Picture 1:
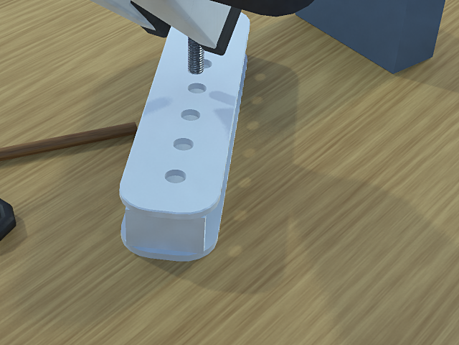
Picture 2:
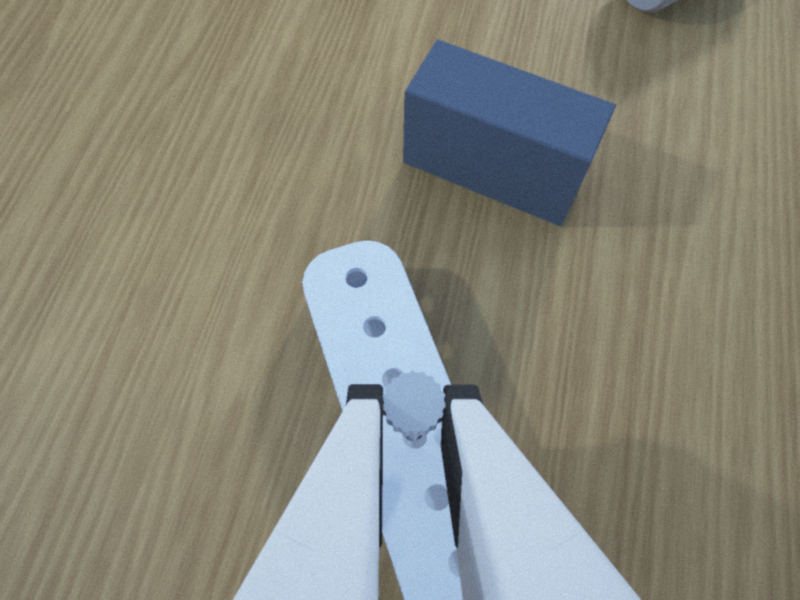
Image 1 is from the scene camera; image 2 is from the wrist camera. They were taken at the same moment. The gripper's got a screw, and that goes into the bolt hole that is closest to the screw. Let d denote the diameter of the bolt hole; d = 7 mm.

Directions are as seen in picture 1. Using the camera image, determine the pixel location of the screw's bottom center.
[195, 70]
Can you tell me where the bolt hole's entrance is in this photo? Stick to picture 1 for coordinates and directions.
[197, 88]
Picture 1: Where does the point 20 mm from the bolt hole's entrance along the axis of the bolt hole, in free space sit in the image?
[198, 40]
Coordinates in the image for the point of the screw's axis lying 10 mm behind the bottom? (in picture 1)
[196, 46]
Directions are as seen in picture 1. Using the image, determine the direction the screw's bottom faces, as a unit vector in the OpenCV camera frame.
[-0.03, 0.79, 0.61]
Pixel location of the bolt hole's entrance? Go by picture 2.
[414, 436]
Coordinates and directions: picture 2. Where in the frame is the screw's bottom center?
[413, 430]
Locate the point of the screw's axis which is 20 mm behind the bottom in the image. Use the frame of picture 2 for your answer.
[413, 412]
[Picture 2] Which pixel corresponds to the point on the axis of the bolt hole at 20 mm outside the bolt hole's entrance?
[417, 419]
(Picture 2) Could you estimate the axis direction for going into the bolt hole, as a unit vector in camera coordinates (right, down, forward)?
[-0.01, 0.41, 0.91]
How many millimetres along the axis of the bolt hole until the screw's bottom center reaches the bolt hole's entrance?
7 mm
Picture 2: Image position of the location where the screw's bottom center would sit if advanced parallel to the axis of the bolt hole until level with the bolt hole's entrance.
[412, 436]
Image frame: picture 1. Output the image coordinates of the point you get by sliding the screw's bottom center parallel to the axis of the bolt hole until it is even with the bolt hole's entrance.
[195, 87]
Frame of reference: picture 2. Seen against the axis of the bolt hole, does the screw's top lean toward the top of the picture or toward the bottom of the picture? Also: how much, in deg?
0°
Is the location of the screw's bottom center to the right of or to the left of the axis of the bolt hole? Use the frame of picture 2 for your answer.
Left
